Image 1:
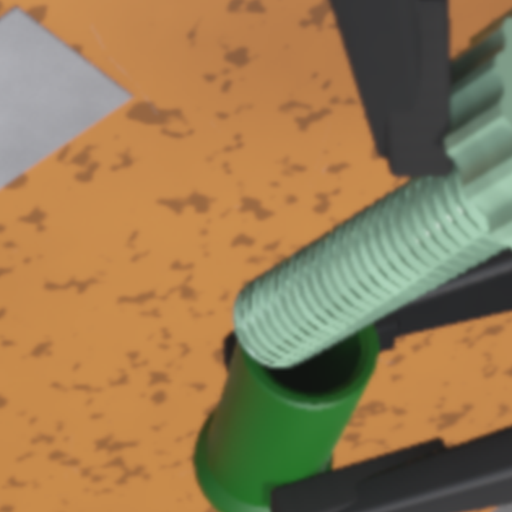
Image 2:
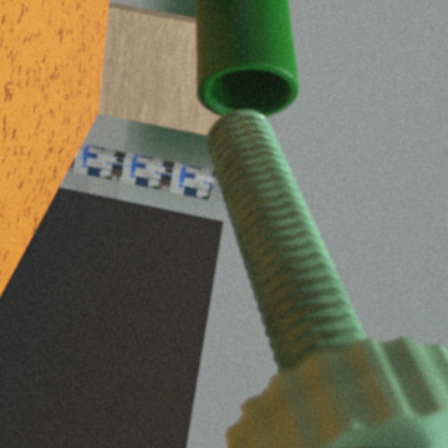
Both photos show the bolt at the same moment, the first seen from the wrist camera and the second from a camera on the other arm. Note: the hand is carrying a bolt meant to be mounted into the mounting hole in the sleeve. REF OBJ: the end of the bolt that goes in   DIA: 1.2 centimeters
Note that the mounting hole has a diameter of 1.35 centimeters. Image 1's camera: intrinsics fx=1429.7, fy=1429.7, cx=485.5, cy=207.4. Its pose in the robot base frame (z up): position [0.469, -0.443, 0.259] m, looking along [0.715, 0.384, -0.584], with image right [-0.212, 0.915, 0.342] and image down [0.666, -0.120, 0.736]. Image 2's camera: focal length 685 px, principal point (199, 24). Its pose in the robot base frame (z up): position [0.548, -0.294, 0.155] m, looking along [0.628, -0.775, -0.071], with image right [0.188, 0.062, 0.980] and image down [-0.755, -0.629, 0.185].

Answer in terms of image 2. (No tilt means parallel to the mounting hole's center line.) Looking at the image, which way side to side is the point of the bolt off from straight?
Left

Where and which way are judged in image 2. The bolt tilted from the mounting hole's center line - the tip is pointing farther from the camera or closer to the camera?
Farther

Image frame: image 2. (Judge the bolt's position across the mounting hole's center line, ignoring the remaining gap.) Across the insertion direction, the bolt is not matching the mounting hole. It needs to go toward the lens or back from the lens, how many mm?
Toward the lens, 5.5 mm.

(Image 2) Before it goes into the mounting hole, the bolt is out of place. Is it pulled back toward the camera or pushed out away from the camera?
Pushed out

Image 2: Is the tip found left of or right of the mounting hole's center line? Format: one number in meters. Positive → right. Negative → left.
-0.0022

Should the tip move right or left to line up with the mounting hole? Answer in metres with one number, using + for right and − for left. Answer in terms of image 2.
+0.0022

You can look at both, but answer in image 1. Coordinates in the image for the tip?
(271, 323)

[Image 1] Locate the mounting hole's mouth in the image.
(311, 342)

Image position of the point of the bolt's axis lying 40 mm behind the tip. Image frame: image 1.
(474, 202)

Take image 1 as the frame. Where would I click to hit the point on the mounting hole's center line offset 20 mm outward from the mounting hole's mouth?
(341, 269)

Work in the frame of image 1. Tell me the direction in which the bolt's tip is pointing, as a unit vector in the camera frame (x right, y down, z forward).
[-0.64, 0.38, 0.67]

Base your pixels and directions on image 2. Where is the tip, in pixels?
(238, 134)

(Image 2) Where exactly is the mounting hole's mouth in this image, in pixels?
(248, 94)

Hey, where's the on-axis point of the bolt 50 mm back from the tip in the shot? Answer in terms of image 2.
(340, 401)

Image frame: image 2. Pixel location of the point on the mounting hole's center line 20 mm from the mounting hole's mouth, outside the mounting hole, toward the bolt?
(255, 200)

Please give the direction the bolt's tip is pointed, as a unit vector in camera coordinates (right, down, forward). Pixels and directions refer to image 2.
[-0.19, -0.48, 0.86]

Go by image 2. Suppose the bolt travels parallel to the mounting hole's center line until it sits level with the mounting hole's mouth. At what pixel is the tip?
(236, 111)

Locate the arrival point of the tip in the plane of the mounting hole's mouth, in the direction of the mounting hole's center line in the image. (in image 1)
(265, 340)

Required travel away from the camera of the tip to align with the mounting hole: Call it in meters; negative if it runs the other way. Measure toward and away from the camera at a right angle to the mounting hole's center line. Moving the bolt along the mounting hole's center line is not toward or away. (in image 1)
+0.0019
